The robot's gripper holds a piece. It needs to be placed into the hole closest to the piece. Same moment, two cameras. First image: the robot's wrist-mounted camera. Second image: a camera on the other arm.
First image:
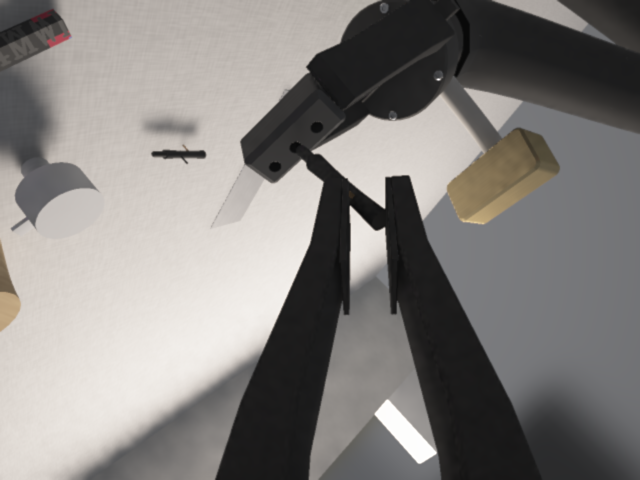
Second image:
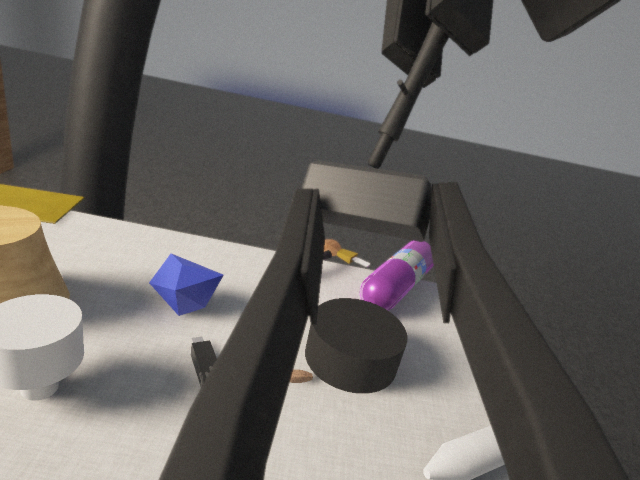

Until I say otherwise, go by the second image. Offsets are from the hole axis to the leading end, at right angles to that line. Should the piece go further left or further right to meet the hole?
left
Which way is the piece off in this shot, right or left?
It's off to the right.
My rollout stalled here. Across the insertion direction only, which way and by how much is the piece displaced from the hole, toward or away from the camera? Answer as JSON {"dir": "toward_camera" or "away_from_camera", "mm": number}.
{"dir": "toward_camera", "mm": 1.0}
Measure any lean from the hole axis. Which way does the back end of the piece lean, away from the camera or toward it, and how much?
Toward the camera, 15 degrees.
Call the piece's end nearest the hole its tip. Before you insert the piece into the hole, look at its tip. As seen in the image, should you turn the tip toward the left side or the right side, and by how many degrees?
The right side, 11 degrees
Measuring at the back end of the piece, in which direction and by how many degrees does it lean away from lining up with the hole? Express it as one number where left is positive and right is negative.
-11°
